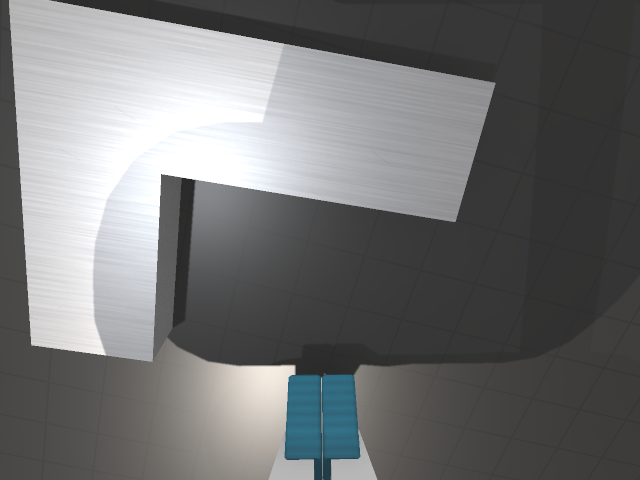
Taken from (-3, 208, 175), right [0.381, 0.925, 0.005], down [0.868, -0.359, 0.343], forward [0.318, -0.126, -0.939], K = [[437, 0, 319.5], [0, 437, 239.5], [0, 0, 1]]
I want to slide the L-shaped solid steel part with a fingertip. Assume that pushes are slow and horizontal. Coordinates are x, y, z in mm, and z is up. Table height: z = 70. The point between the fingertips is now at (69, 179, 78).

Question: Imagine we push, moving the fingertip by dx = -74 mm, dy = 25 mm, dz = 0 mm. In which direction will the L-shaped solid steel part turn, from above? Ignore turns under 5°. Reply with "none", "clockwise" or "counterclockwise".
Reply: counterclockwise

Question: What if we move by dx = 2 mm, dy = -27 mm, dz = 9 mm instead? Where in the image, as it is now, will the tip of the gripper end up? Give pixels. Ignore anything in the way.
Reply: (226, 451)

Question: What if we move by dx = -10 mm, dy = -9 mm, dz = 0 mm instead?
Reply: (275, 372)
